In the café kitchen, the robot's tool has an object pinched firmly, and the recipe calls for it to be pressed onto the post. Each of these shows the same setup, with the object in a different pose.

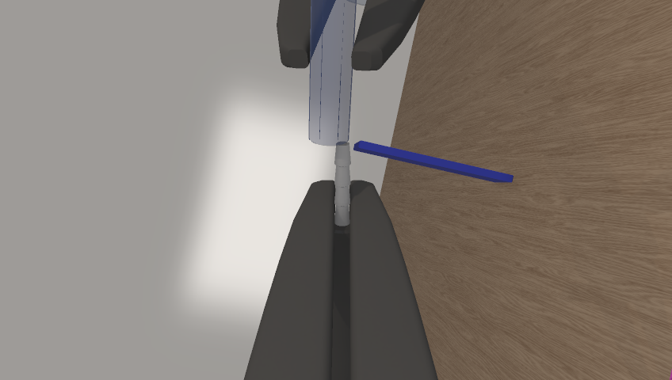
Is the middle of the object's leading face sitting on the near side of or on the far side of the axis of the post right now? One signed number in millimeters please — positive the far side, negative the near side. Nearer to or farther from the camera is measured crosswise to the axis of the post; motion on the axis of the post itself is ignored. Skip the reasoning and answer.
-0.8
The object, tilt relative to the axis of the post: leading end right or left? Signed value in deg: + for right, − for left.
-2.3
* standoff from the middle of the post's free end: 1.5 mm

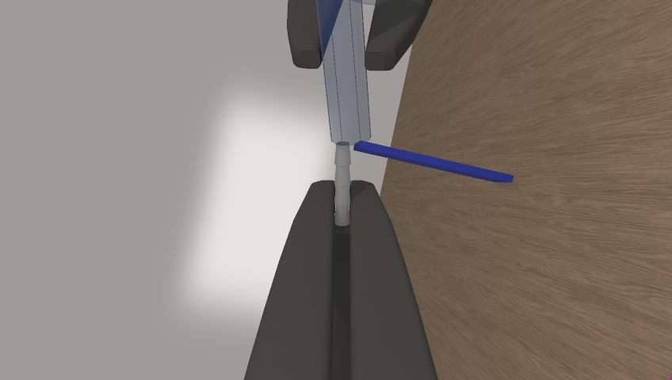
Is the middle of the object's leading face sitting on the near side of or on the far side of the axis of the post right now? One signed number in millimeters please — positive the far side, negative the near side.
-0.6
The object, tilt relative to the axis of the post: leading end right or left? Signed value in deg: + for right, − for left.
5.5
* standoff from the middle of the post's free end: 1.5 mm

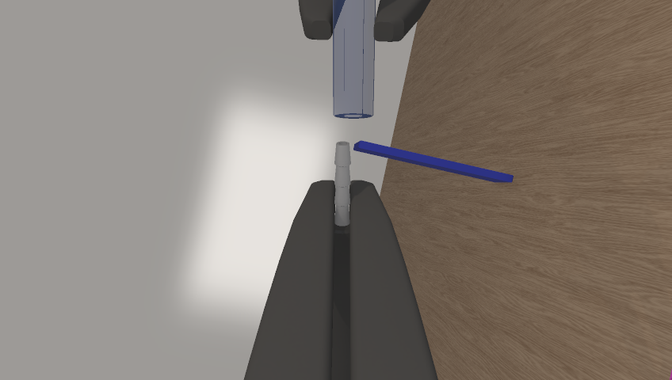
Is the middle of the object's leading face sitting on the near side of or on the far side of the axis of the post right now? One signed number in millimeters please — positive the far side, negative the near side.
1.6
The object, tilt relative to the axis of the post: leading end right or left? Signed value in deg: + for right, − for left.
0.4
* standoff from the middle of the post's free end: 6.8 mm

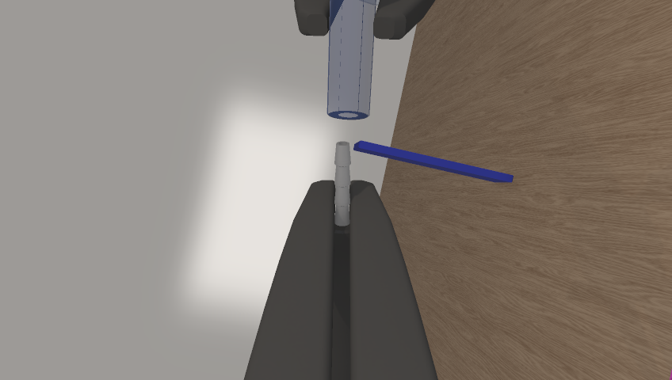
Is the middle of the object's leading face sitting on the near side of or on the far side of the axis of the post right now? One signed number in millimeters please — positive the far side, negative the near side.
-4.6
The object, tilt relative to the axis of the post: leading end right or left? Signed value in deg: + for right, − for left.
-1.7
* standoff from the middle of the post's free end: 8.9 mm

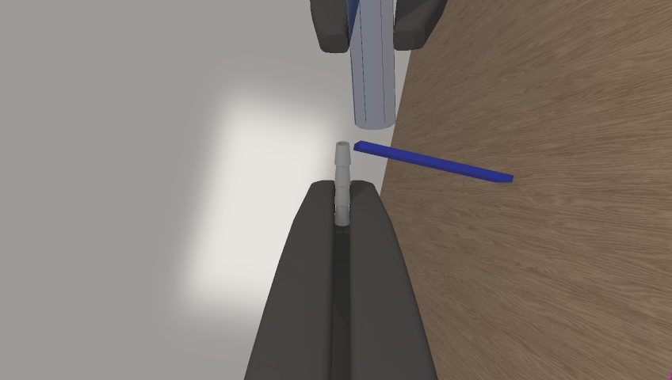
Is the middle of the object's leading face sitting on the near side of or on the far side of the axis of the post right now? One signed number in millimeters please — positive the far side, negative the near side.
-0.5
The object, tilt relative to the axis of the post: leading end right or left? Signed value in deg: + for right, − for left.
4.4
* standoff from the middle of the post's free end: 5.9 mm

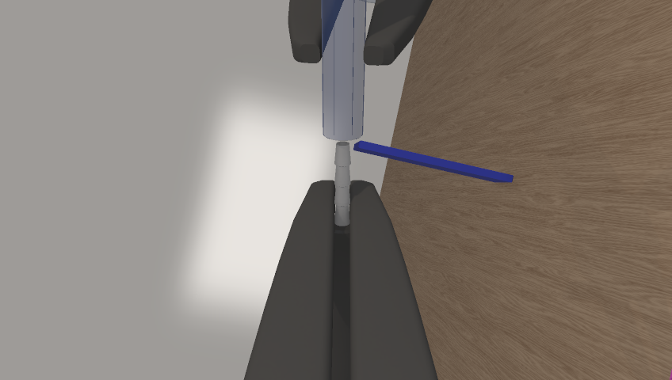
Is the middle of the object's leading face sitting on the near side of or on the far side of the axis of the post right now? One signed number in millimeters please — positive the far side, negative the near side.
0.0
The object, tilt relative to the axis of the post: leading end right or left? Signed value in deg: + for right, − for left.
0.0
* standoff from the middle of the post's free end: 2.4 mm

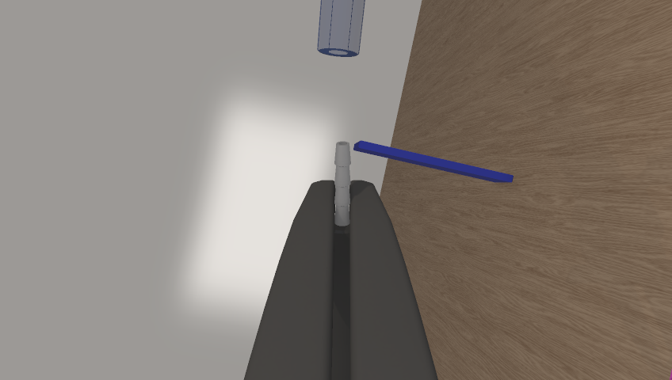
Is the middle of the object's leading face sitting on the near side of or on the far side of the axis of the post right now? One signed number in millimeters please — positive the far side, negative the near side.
2.8
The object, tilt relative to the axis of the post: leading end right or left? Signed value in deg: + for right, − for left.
-5.3
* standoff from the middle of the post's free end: 22.2 mm

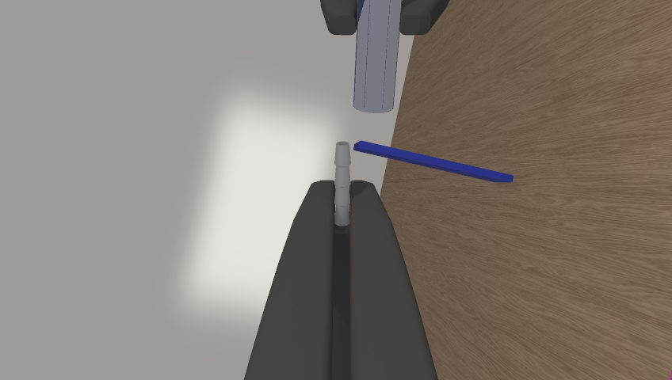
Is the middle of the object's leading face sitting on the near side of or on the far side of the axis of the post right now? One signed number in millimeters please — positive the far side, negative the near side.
3.2
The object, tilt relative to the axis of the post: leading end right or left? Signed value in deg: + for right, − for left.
-1.6
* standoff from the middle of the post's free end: 8.6 mm
